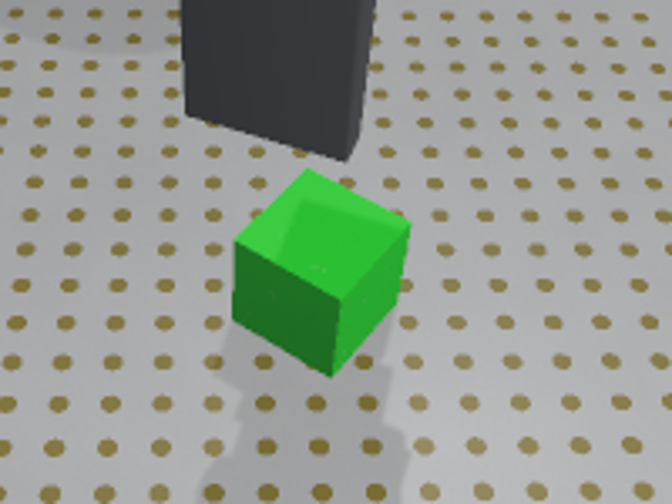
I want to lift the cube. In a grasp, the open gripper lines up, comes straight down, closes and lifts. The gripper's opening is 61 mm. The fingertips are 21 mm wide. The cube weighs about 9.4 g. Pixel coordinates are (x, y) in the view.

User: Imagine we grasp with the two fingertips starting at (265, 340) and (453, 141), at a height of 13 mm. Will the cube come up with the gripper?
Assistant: Yes.
